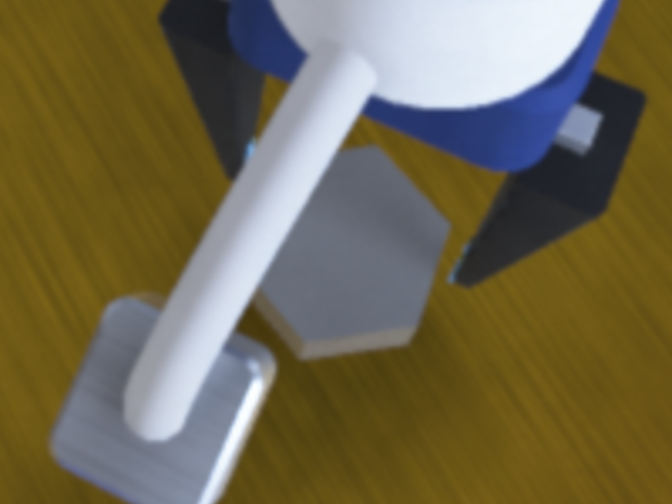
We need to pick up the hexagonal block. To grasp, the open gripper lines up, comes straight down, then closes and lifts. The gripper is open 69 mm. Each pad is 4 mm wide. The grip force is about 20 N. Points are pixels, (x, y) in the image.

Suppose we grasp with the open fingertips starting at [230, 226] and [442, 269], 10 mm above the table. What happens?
It's held firmly, and lifts cleanly.
